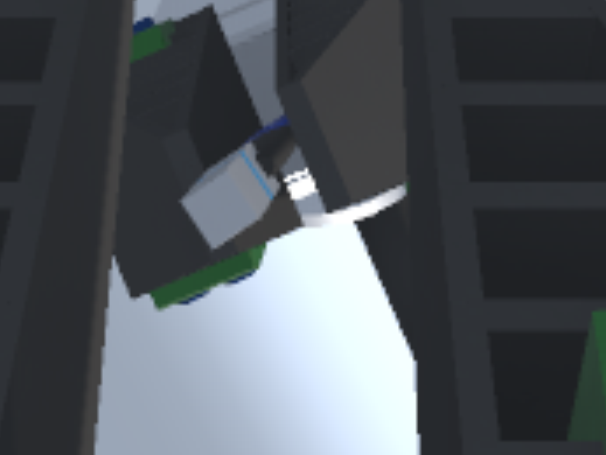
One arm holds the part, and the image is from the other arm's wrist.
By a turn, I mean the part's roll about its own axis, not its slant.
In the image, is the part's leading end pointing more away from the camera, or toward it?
toward
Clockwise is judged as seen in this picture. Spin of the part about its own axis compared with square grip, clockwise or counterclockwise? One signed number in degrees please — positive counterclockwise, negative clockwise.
+11.8
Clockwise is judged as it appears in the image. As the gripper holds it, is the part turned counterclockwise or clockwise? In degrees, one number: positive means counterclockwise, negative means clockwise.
+11.8
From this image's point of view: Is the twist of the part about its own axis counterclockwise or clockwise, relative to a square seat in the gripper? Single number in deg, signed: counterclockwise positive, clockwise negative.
+11.8
